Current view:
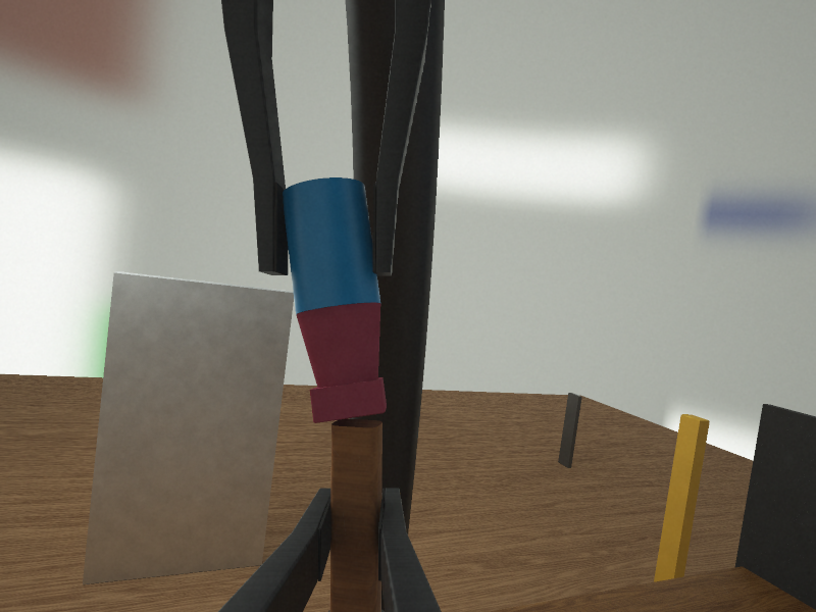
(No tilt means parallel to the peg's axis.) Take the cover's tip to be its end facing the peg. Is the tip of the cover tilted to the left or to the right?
The tip is tilted to the right.

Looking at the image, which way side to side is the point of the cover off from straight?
Right

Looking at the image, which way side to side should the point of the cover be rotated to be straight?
Left

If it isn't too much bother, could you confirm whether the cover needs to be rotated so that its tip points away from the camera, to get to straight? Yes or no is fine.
Yes

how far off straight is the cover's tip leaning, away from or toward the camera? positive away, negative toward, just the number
-6°

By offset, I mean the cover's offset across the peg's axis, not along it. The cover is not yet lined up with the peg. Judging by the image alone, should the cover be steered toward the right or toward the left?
Toward the right

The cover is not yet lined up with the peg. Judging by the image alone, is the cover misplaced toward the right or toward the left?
Toward the left
